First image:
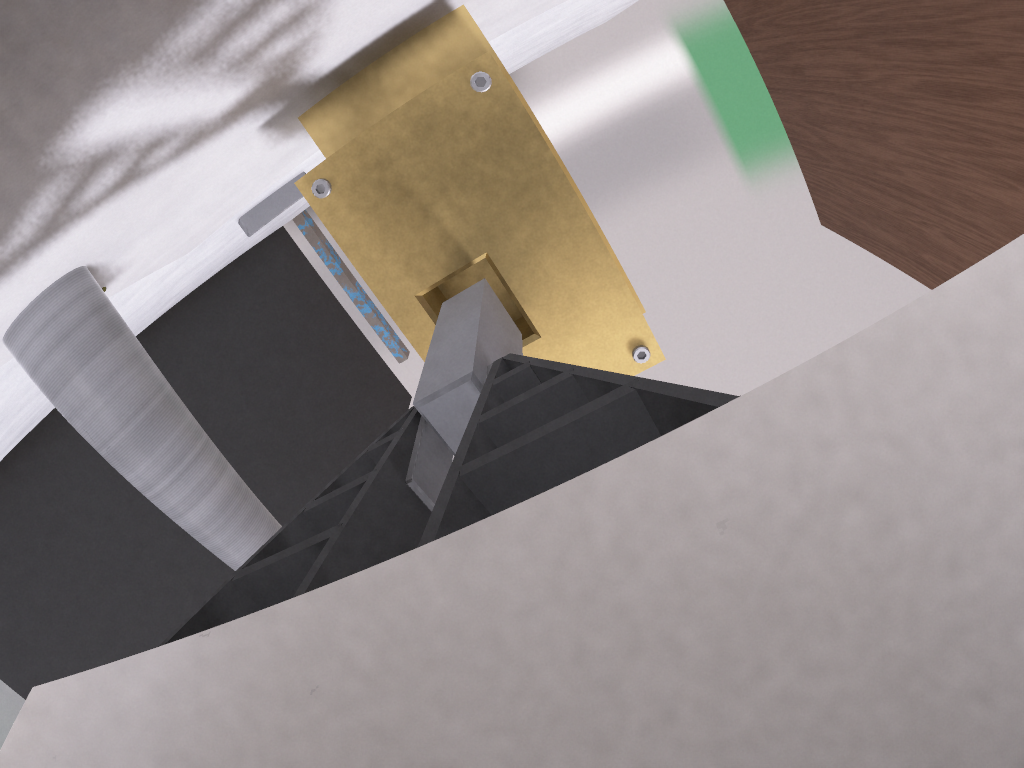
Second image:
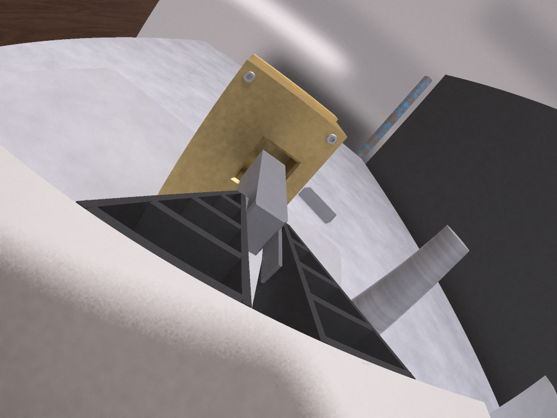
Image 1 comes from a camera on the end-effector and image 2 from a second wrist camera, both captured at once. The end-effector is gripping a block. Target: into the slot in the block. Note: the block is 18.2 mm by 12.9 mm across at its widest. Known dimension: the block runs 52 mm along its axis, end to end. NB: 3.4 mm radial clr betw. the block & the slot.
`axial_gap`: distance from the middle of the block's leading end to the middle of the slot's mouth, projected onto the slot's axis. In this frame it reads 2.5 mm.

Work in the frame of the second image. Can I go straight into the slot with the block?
Yes. It's lined up and straight, so push it straight in.
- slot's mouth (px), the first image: (478, 316)
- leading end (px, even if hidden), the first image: (482, 317)
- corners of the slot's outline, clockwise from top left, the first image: (421, 297), (485, 259), (534, 335), (472, 369)
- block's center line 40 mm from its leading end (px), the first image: (473, 395)
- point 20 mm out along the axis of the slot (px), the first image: (474, 349)
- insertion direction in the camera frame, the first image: [0.00, -0.49, 0.87]
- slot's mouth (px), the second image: (265, 170)
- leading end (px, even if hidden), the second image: (262, 171)
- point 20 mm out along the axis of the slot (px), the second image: (263, 188)
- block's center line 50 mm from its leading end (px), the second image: (255, 227)
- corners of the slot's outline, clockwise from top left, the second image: (264, 139), (297, 163), (266, 199), (234, 178)
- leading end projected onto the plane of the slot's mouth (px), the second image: (262, 169)
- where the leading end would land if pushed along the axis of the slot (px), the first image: (483, 313)
